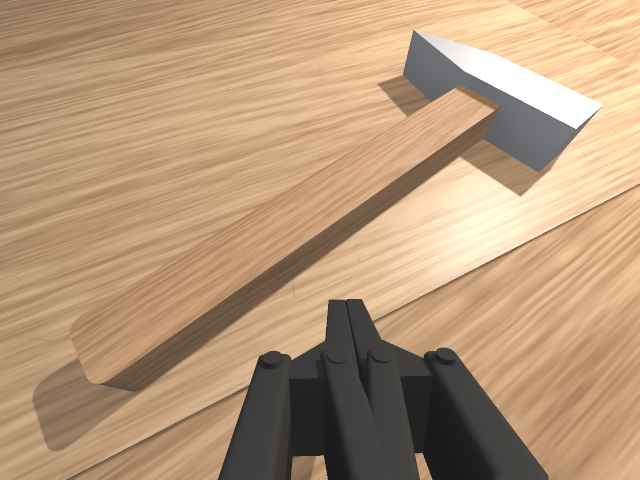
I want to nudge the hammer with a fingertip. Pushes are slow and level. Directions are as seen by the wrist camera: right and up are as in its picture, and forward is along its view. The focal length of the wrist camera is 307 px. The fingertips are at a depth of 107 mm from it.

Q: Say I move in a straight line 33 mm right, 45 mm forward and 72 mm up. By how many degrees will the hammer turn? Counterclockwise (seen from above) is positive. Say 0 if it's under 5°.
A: -9

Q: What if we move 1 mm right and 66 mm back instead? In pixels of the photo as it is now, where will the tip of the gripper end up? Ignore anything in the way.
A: (391, 474)

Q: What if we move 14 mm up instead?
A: (344, 287)

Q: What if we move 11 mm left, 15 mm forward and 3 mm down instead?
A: (314, 326)

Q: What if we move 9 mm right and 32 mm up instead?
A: (371, 237)
